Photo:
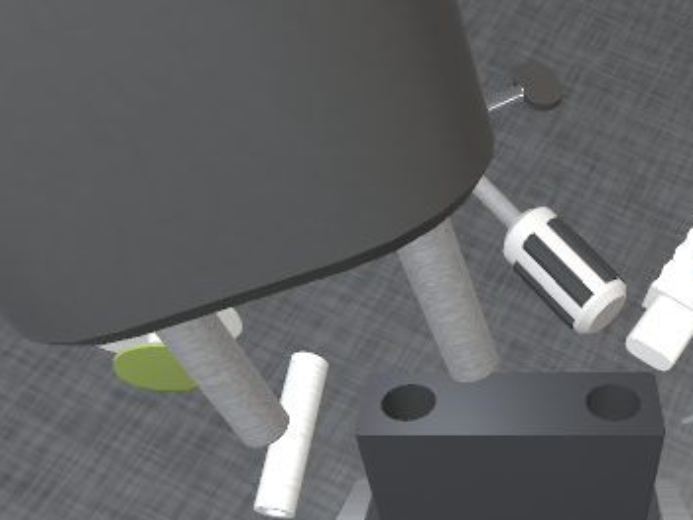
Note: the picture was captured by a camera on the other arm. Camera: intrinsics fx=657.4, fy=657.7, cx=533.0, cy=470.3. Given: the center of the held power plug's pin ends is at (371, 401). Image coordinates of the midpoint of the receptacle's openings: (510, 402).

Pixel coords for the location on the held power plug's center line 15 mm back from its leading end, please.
(283, 246)

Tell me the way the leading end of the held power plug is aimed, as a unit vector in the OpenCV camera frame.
[0.24, 0.65, 0.72]

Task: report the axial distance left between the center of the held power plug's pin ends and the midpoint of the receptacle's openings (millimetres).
2.8

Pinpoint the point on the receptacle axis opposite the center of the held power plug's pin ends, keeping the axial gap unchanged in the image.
(510, 379)

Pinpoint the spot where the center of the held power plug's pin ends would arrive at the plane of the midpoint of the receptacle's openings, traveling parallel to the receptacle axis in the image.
(377, 424)

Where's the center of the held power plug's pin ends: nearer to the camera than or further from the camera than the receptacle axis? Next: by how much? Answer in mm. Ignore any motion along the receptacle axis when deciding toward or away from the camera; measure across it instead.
0.7 mm nearer

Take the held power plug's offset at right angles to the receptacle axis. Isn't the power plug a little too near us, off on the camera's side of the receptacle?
Yes

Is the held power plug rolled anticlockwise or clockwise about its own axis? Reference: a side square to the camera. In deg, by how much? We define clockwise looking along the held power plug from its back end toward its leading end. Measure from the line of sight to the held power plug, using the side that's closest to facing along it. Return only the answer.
18° clockwise

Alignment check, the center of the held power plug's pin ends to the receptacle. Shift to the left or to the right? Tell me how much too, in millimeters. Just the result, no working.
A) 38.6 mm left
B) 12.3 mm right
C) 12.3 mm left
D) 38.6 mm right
B

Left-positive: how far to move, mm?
-12.3 mm

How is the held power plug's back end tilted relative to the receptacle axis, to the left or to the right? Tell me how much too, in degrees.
13° left

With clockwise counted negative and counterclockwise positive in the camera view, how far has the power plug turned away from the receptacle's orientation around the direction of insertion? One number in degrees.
+10°
